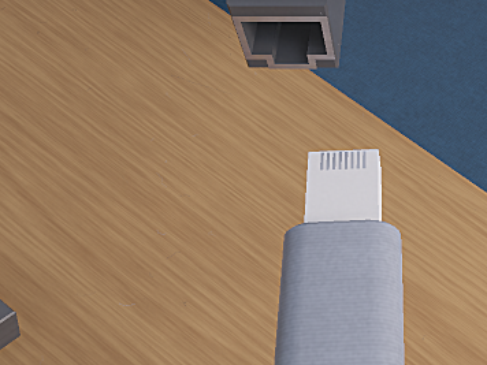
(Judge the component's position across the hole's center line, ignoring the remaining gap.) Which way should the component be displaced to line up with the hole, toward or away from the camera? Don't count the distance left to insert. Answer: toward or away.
toward
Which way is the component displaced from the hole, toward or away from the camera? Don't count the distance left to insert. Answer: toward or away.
away
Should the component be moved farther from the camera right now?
No
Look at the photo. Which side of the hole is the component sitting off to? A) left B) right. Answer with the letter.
B
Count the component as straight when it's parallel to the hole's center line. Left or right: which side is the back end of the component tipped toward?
Right
